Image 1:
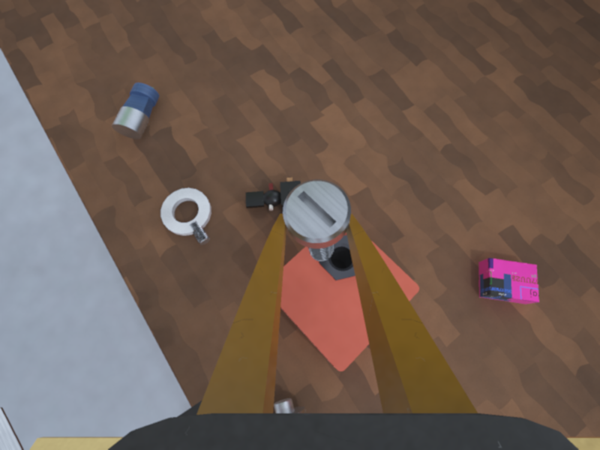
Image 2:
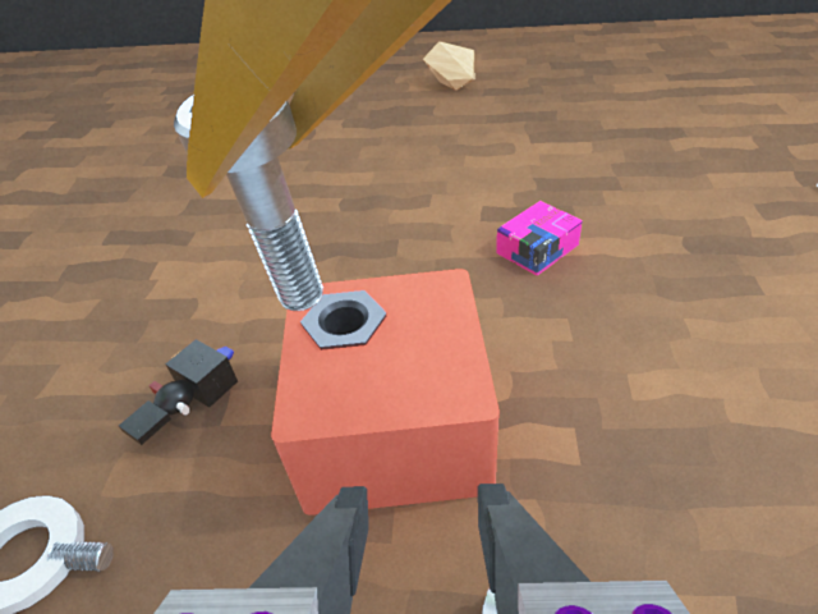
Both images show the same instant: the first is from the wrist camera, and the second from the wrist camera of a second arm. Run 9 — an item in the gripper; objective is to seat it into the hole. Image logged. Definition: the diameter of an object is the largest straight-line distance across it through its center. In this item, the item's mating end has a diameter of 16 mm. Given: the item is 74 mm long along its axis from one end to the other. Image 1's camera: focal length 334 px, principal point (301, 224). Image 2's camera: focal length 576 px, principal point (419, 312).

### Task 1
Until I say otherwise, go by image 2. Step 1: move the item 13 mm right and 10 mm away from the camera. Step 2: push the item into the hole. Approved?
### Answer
No. Swing the item's upper end 4 degrees right and 3 degrees away from the camera, pivoting on its bottom. Then make that move, and guide it straight in.

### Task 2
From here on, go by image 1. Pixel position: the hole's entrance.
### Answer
(342, 256)

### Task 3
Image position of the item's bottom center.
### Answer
(321, 249)

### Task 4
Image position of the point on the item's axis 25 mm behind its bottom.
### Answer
(320, 239)

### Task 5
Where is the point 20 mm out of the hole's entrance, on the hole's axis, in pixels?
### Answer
(345, 250)

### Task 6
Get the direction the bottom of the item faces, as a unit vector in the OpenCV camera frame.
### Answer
[0.08, 0.31, 0.95]

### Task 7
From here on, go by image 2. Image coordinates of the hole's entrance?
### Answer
(343, 317)

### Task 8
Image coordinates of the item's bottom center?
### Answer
(302, 296)

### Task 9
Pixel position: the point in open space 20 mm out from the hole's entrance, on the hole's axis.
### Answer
(335, 279)

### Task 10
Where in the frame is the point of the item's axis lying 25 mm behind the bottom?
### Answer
(281, 243)

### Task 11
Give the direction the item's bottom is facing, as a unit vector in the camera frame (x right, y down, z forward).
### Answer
[0.11, 0.67, 0.73]

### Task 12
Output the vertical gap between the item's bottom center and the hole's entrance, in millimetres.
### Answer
24 mm

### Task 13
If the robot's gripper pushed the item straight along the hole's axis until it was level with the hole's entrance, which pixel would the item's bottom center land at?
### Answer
(315, 342)

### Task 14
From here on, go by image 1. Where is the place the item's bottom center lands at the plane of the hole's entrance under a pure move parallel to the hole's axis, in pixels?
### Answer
(319, 257)
